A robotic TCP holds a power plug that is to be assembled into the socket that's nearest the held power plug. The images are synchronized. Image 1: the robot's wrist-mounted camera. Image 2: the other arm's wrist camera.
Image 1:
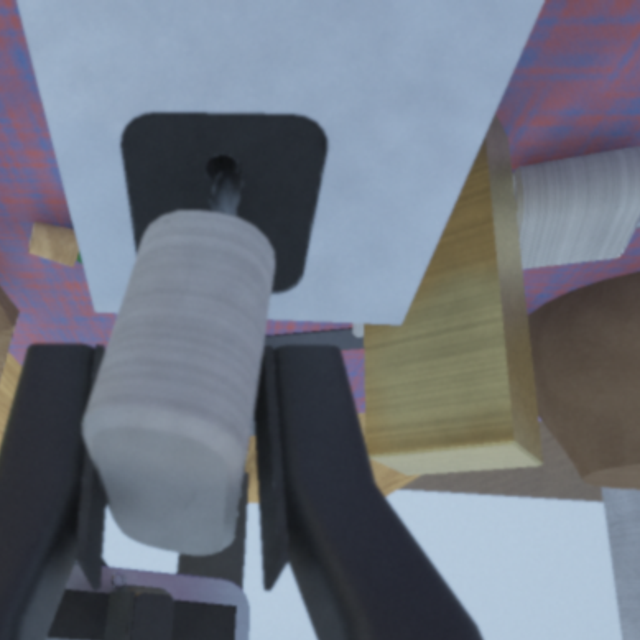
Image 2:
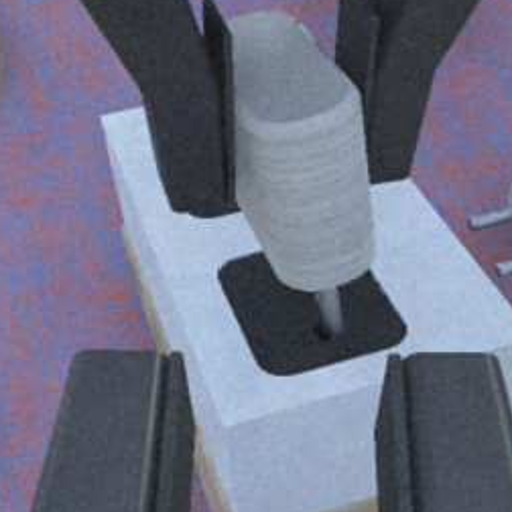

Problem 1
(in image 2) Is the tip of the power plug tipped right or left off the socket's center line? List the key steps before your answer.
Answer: Tip at (316, 301)
50 mm back along its center line: (273, 69)
If it were straight, that would be at (308, 64)
The difference has a component of 34.9 px left
At about 6.24 px/mm, that's 34.9 / 6.24 = 5.6 mm
Its back end leans asin(5.6 / 50) = 6° that way, so its tip points right
Answer: right
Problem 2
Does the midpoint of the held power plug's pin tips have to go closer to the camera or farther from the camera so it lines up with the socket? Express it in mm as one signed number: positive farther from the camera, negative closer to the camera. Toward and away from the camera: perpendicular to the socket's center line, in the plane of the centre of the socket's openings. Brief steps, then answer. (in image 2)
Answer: Image 2: tip at (316, 301), socket at (308, 300)
Image 1: tip at (227, 226), socket at (221, 217)
Let g be the gap along the axis, d the offset away from image 2's camera, and s the offset to the right in image 2
s ≈ 1.6 mm
In image 2 it looks -0.3 mm out along the axis: 0.76 g + 0.65 d = -0.3
In image 1 it looks 1.5 mm out along the axis: 0.68 g - 0.7 d + 0.21 s = 1.5
Solving: g = 0.6 mm, d = -1.1 mm
Answer: 1.1
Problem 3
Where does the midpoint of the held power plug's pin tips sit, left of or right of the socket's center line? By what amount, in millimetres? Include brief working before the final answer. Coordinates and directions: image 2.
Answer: Tip at (316, 301), socket at (308, 300)
Gap along the axis ≈ 0.5 mm
Pushed straight in, it lands at (316, 303)
Its miss has a component of 7.6 px right
Scale that way ≈ 4.89 px/mm
Offset = 7.6 / 4.89 = 1.6 mm
Answer: right, 1.6 mm
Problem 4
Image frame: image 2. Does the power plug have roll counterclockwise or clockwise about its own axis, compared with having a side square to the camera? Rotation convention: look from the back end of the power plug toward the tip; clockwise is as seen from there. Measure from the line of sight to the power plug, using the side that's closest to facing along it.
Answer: counterclockwise
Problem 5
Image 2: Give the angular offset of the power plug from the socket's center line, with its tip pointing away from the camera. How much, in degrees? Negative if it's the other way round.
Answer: 1
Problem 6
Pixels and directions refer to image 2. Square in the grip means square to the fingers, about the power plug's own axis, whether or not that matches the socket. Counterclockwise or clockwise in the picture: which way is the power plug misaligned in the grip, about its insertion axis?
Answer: counterclockwise
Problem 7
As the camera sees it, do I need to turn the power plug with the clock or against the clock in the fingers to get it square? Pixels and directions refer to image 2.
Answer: with
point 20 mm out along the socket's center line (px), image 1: (214, 310)
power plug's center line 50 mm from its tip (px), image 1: (167, 494)
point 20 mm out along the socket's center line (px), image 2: (305, 219)
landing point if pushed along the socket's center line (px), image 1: (227, 224)
